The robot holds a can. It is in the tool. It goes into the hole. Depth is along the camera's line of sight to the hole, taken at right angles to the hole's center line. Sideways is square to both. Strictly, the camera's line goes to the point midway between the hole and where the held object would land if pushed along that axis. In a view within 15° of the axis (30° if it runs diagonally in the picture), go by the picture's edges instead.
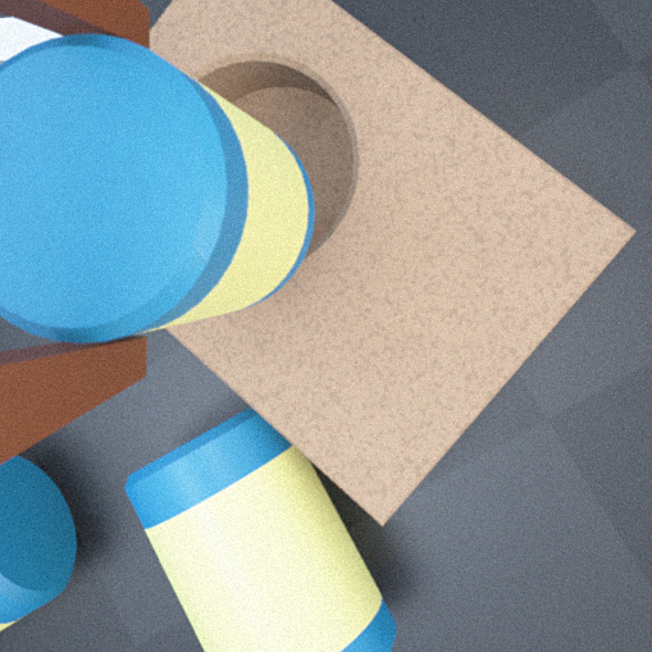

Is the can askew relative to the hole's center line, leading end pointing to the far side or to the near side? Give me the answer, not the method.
far side
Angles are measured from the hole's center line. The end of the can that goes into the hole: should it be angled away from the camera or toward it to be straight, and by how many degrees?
Toward the camera, 2°
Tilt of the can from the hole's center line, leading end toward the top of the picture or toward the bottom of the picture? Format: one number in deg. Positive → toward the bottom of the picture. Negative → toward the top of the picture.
-1
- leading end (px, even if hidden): (221, 214)
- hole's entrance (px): (248, 163)
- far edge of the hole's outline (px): (156, 129)
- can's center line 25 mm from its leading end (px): (173, 205)
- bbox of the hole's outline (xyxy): [150, 59, 352, 268]
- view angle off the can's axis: 18°
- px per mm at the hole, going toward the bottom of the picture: 4.9
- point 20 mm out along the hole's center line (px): (214, 146)
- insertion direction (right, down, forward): [0.21, 0.04, 0.98]
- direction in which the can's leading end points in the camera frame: [0.19, 0.01, 0.98]
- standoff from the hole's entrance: 7 mm
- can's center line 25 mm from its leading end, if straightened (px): (170, 201)
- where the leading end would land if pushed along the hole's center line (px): (234, 217)
